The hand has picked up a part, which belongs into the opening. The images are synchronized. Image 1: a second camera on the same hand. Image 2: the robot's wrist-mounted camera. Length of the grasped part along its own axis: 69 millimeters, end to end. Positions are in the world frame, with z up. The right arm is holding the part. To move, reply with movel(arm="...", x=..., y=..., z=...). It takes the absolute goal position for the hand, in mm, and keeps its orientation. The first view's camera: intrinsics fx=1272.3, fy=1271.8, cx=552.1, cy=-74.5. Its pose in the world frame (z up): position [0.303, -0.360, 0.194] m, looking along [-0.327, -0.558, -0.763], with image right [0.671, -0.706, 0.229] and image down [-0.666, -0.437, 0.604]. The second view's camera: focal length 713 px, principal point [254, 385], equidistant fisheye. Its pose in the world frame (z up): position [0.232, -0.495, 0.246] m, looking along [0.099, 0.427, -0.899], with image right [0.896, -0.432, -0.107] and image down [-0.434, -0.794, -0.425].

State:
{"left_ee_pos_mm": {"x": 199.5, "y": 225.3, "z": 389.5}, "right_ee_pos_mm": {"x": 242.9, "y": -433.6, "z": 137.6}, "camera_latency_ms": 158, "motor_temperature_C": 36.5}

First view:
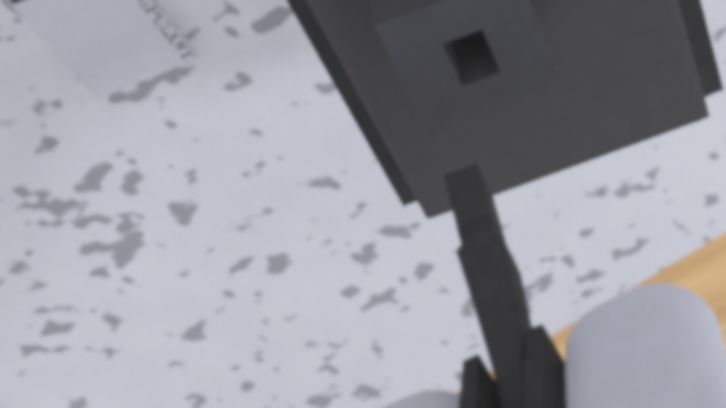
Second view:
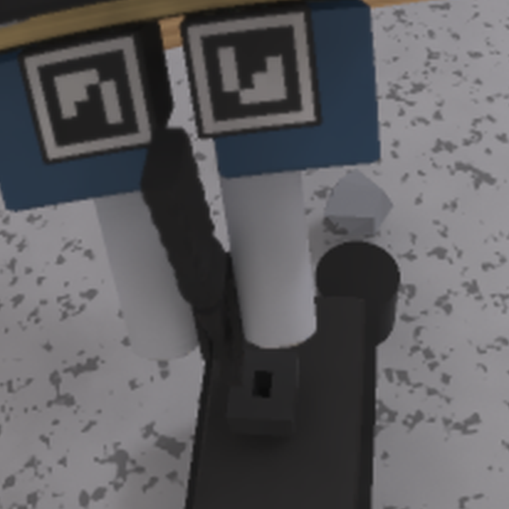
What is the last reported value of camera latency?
158 ms
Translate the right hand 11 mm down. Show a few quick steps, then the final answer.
Now at {"x": 242.9, "y": -433.6, "z": 137.6}
Move by {"x": 0.0, "y": 0.0, "z": -11.0}
x: 242.9 + 0.0 = 242.9
y: -433.6 + 0.0 = -433.6
z: 137.6 - 11.0 = 126.6
Answer: movel(arm="right", x=242.9, y=-433.6, z=126.6)
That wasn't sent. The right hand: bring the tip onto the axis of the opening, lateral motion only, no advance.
movel(arm="right", x=247.9, y=-432.5, z=137.6)
